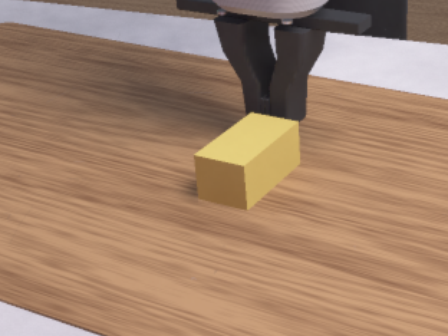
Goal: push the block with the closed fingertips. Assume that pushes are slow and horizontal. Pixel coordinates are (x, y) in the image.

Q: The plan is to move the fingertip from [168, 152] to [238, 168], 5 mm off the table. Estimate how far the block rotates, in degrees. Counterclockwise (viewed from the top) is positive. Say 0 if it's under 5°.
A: 0

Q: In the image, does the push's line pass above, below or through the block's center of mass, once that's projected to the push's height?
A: Through it

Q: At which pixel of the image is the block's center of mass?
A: [249, 159]

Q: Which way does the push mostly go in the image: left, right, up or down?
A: right
